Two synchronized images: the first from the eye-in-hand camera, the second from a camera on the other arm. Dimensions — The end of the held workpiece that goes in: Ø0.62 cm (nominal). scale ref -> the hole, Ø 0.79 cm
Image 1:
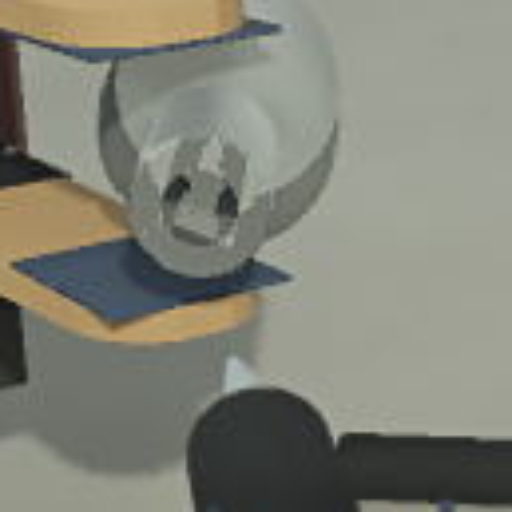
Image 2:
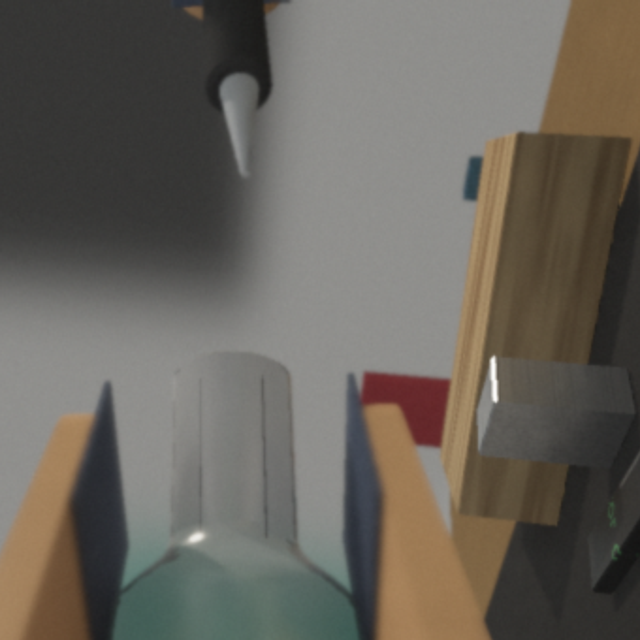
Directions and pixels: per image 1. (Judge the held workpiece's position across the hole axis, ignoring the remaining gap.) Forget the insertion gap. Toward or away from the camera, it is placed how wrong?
Too far away from the camera
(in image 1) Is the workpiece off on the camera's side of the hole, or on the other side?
the other side
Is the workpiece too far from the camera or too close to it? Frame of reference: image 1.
Too far from the camera, by 0.8 mm.
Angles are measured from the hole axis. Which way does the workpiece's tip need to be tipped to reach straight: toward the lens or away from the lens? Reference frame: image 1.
Toward the lens, by 4°.
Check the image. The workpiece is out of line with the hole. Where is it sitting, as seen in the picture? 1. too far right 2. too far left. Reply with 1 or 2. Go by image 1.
1
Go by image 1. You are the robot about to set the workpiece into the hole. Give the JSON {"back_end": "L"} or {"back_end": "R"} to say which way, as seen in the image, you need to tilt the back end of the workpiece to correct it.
{"back_end": "L"}
